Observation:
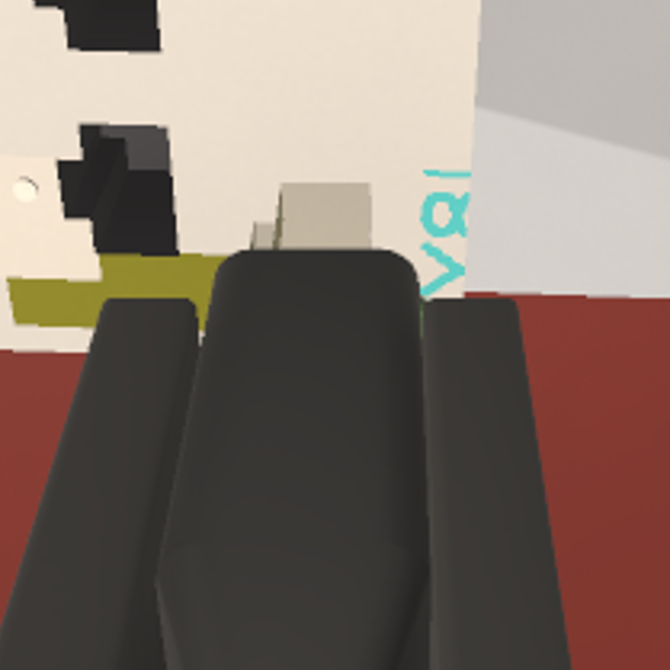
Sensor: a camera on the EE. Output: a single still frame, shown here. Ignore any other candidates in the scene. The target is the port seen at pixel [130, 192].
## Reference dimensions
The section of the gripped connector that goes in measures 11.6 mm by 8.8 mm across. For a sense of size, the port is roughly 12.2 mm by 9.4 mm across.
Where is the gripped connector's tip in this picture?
(327,249)
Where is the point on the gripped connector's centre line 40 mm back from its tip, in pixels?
(301,628)
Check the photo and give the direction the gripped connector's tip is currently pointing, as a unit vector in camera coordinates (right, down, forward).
[0.00, -0.57, 0.82]
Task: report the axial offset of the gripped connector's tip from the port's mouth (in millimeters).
7.9 mm
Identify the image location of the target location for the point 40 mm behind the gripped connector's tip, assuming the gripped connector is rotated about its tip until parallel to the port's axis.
(270,641)
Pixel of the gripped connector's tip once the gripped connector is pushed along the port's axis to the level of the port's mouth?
(334,198)
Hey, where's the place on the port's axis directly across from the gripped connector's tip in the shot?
(110,242)
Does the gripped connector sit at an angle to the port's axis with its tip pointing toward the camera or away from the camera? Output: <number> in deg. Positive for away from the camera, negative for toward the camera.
2
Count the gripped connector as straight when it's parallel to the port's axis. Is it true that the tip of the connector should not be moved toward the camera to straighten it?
No
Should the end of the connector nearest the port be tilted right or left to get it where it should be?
right
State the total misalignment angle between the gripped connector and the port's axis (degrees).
3°
